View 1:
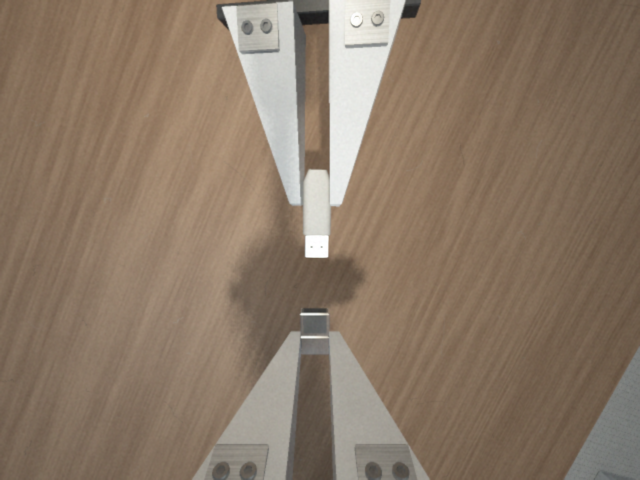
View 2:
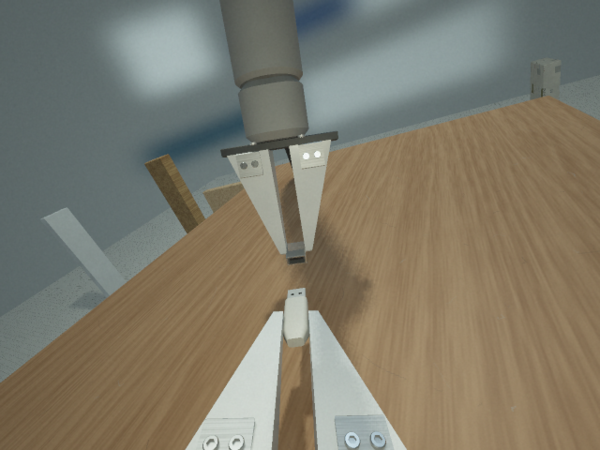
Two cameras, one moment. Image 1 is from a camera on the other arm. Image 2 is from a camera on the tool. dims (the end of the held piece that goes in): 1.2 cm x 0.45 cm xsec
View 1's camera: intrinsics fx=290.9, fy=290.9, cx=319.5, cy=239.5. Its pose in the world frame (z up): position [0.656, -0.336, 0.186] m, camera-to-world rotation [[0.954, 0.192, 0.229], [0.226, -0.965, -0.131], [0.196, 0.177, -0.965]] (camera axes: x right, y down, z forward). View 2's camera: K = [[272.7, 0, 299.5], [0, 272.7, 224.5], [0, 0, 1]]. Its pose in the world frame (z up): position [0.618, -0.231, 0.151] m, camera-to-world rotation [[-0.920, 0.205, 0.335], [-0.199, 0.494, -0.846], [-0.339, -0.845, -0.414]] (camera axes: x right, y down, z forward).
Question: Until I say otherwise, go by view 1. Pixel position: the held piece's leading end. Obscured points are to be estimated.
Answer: [316, 256]

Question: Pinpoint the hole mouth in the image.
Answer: [314, 310]

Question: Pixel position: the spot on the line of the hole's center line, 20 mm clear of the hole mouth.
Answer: [314, 274]

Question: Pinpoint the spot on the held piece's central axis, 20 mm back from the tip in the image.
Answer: [316, 219]

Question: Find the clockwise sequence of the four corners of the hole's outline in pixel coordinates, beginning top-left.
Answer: [303, 308], [326, 308], [326, 312], [303, 312]

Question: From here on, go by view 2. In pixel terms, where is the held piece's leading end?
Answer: [297, 291]

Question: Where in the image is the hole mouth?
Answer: [296, 260]

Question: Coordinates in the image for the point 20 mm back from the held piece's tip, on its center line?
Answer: [296, 311]

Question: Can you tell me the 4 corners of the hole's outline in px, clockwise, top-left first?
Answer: [287, 258], [304, 256], [304, 262], [288, 264]

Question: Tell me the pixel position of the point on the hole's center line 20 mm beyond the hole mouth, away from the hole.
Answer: [296, 275]

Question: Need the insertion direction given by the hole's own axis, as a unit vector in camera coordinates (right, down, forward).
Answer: [-0.01, -0.39, 0.92]

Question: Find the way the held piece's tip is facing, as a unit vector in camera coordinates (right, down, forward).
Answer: [0.01, -0.37, 0.93]

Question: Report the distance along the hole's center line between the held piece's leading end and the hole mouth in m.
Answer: 0.0278 m

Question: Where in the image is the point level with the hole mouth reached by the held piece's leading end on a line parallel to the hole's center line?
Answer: [296, 269]

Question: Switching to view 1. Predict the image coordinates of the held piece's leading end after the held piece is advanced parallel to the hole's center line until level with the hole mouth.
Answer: [316, 304]

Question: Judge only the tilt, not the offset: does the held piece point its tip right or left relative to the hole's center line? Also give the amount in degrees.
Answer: Left, 1 deg

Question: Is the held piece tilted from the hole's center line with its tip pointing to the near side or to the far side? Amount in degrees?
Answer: Far side, 1 deg

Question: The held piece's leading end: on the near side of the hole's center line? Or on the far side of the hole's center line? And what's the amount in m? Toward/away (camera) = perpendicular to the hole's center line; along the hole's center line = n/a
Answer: Far side, 0.0078 m

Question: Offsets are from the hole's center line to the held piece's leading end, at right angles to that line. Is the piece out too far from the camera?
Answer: Yes
